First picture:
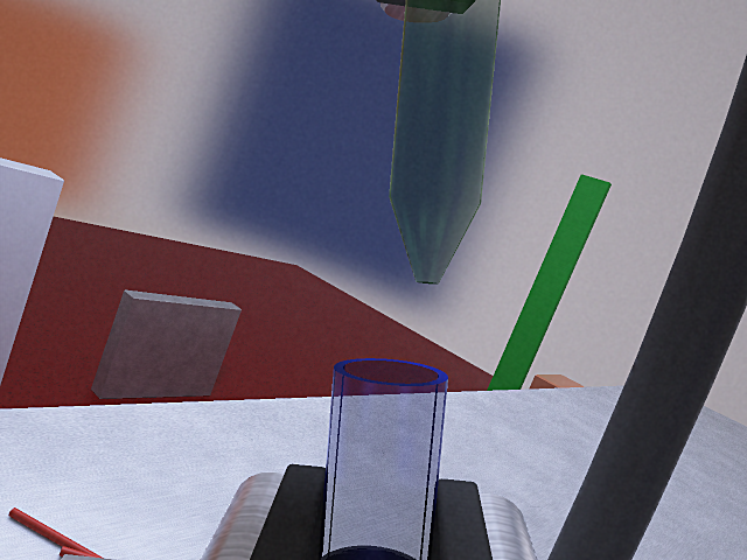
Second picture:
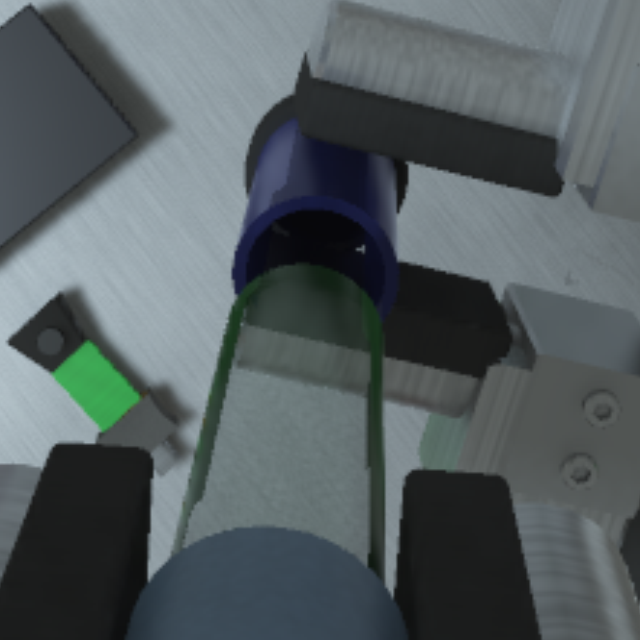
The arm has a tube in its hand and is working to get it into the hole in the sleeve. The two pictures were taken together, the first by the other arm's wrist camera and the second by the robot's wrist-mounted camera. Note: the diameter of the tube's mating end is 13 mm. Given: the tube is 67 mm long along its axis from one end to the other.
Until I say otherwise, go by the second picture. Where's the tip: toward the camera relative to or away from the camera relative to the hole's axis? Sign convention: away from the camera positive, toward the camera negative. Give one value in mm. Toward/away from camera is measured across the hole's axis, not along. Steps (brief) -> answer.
The second picture: tip at (310, 285), hole at (315, 275)
The first picture: tip at (427, 282), hole at (390, 371)
Let g be the gap along the axis, d the offset away from the second picture's camera, and s the offset to the right in the second picture
s ≈ -0.4 mm
In the second picture it looks 0.9 mm out along the axis: 0.37 g + 0.93 d = 0.9
In the first picture it looks 12.9 mm out along the axis: 0.98 g - 0.04 d - 0.22 s = 12.9
Solving: g = 12.9 mm, d = -4.2 mm
Answer: -4.2
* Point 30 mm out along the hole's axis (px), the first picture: (409, 159)
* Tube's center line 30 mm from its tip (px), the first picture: (446, 68)
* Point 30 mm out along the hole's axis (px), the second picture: (300, 416)
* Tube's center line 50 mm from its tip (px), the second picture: (272, 614)
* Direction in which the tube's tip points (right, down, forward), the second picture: [0.06, -0.19, 0.98]
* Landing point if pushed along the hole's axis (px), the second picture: (315, 234)
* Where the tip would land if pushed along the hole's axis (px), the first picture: (418, 372)
